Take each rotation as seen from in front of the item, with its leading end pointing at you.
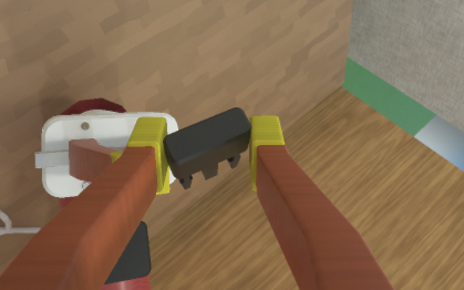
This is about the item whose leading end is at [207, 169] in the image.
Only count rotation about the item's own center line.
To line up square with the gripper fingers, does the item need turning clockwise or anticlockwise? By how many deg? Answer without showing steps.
anticlockwise, 25 degrees
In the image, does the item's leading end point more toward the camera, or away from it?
away
